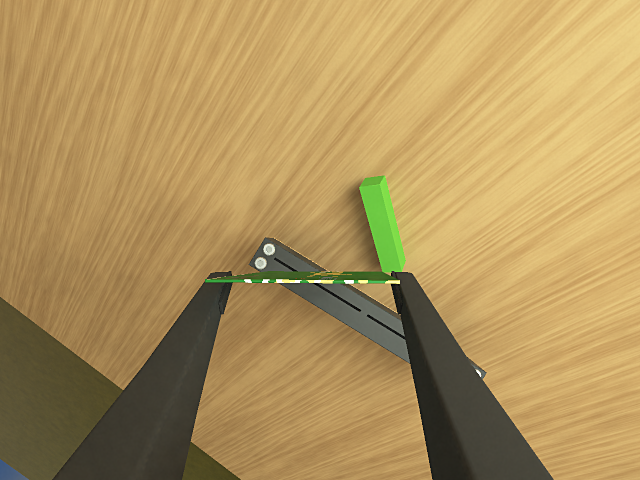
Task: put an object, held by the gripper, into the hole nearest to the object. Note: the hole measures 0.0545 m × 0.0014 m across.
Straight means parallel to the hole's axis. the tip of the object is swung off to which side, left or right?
right
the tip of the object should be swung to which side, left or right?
left
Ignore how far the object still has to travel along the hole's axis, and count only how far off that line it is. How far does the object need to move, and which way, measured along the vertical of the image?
8.5 mm toward the bottom
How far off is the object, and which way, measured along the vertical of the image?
8.5 mm toward the top
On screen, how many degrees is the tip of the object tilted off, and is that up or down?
1.9°, down
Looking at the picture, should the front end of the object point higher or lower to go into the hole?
higher
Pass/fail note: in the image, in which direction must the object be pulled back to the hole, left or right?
Left
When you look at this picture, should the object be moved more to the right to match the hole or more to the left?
left
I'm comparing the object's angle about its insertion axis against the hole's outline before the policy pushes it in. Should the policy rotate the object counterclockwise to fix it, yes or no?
No.
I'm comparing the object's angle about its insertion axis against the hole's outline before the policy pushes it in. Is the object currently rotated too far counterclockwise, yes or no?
Yes.
